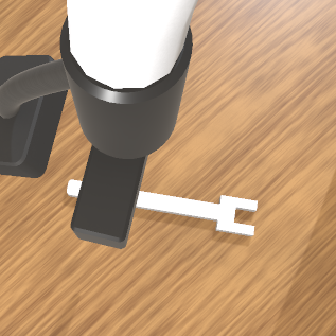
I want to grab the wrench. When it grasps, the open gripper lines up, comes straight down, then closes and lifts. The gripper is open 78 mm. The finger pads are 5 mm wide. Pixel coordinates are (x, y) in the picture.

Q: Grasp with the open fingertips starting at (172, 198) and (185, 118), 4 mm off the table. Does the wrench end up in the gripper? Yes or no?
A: No
